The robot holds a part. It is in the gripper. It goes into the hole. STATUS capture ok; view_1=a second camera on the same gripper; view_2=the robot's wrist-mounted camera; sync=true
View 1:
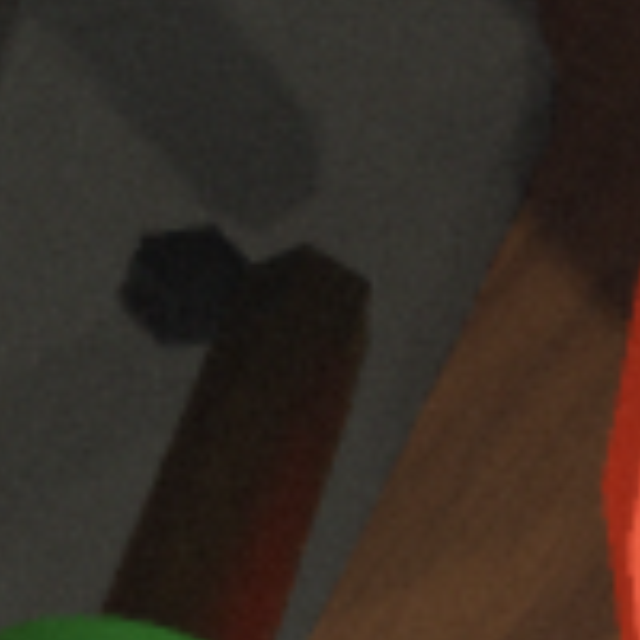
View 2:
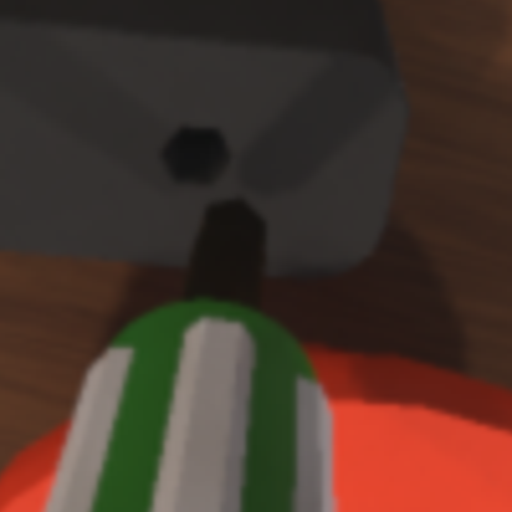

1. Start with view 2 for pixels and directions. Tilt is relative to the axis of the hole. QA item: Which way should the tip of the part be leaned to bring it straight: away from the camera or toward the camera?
The tip should be leaned 11° toward the camera.
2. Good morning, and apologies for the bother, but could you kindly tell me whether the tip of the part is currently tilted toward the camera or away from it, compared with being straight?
Away
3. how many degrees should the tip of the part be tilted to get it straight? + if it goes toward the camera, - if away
+11°
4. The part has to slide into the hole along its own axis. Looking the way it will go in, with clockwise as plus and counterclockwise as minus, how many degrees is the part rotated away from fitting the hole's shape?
-21°
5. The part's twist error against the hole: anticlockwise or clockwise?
The twist error is anticlockwise.
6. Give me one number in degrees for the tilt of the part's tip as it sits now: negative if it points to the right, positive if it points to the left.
-4°
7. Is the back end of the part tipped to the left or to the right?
left
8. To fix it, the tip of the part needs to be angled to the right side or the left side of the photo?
It needs to be angled to the left side.
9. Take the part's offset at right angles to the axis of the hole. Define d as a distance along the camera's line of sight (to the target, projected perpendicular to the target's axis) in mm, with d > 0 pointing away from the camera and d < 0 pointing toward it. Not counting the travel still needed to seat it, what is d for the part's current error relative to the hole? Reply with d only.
7
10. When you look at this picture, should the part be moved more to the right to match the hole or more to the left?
left
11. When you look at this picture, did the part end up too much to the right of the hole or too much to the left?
right
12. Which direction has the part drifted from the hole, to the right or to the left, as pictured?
It has drifted to the right.
